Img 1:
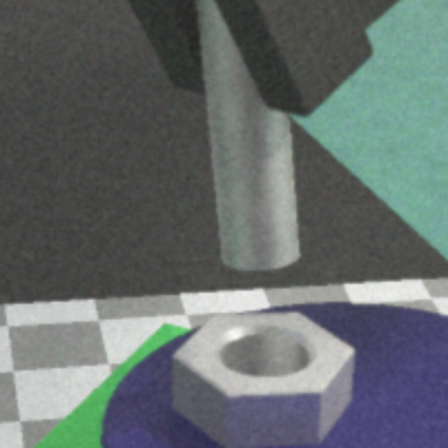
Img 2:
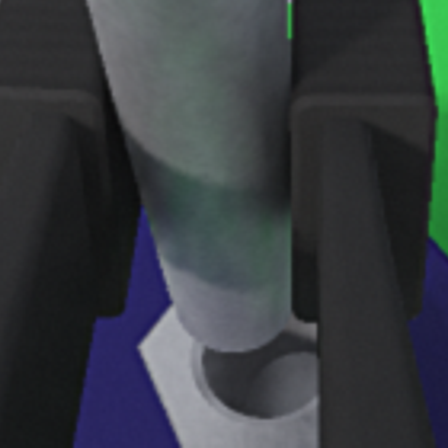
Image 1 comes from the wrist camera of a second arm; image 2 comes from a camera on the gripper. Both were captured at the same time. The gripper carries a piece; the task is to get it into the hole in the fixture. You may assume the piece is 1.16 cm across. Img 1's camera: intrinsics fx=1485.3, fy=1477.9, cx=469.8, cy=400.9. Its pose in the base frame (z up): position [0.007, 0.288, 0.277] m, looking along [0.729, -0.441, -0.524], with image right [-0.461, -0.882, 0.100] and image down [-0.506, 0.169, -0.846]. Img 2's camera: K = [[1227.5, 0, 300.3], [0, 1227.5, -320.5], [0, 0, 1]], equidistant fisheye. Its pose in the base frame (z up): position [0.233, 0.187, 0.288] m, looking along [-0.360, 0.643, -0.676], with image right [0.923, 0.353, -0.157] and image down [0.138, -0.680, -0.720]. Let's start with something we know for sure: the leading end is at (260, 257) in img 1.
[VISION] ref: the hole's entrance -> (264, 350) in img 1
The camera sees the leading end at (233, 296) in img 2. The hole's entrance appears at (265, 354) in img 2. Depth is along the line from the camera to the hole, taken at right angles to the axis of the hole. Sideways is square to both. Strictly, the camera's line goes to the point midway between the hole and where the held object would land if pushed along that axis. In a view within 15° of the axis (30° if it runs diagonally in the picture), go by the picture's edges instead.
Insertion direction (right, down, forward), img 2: [0.16, 0.72, 0.68]
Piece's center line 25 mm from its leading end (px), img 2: (218, 199)
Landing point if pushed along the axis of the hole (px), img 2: (265, 342)

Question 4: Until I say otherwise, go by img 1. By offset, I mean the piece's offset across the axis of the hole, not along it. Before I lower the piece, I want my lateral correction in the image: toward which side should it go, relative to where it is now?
The right.

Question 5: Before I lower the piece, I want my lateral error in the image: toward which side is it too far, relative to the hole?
The left.
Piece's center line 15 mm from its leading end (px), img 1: (252, 161)

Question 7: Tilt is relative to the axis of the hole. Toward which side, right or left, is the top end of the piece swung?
left

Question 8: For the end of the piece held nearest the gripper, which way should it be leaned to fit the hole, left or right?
right
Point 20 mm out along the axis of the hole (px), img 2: (225, 300)
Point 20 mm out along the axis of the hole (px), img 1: (268, 236)

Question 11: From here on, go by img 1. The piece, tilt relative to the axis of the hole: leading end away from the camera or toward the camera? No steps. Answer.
Toward

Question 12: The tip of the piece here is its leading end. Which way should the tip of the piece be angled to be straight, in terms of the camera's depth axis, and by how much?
Away from the camera, 7°
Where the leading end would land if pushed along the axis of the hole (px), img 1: (258, 353)
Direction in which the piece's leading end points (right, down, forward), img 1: [0.02, 0.90, 0.44]
